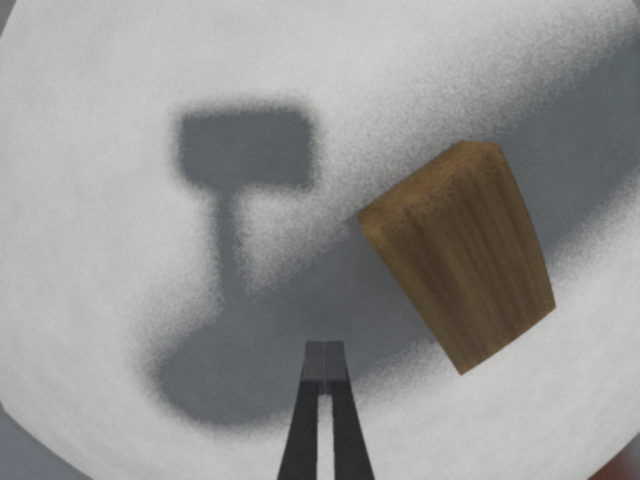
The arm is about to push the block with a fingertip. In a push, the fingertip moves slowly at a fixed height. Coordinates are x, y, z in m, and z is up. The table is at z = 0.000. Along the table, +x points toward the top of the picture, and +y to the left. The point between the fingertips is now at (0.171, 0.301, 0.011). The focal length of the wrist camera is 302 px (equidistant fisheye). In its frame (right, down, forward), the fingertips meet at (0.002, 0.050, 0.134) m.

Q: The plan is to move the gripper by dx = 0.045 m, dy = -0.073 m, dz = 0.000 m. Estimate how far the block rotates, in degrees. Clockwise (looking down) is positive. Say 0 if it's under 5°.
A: -34

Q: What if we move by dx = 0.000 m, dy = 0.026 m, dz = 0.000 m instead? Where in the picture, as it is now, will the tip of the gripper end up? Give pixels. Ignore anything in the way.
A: (269, 347)

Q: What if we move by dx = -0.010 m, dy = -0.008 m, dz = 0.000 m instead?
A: (340, 364)
